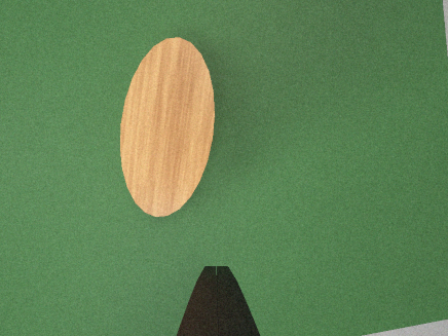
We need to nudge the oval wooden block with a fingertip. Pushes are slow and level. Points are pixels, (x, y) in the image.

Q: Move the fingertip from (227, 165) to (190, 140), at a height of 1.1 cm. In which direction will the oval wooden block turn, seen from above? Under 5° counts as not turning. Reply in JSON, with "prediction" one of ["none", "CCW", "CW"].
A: {"prediction": "none"}
